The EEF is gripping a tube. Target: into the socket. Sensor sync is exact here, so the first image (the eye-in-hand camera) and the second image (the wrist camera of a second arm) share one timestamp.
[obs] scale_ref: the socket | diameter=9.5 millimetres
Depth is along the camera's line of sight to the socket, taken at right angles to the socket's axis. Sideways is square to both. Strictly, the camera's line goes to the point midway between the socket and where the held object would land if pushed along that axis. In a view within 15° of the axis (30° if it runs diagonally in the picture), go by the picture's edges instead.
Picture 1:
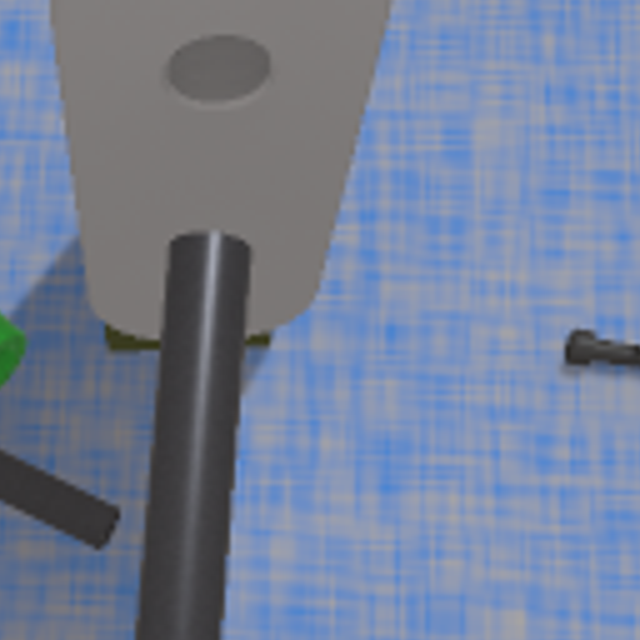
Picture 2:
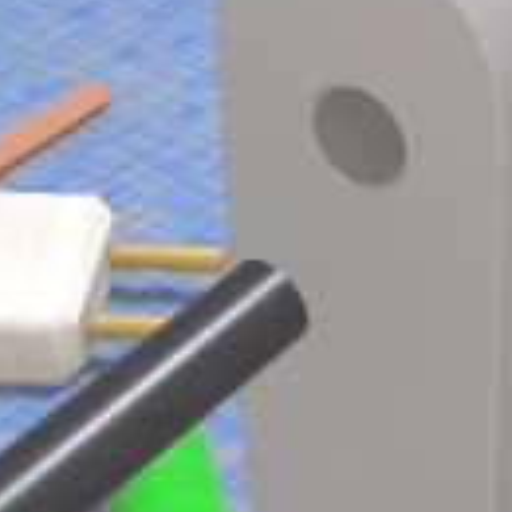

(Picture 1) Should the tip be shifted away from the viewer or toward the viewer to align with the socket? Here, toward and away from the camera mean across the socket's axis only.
toward
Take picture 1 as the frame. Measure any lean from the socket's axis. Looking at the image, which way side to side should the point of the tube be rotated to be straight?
Left
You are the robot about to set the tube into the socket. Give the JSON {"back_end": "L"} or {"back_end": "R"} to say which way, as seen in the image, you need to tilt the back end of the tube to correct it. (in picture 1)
{"back_end": "R"}
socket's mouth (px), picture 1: x=219, y=74
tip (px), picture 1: x=210, y=250
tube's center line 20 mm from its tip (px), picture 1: x=193, y=450
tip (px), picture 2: x=271, y=300
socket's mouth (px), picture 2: x=355, y=140
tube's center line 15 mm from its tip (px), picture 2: x=150, y=398
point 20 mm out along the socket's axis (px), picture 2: x=218, y=250
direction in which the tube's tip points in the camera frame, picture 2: [0.58, -0.54, 0.60]
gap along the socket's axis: 1.2 cm
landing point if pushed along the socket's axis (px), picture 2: x=348, y=233
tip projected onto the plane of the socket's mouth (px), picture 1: x=205, y=140
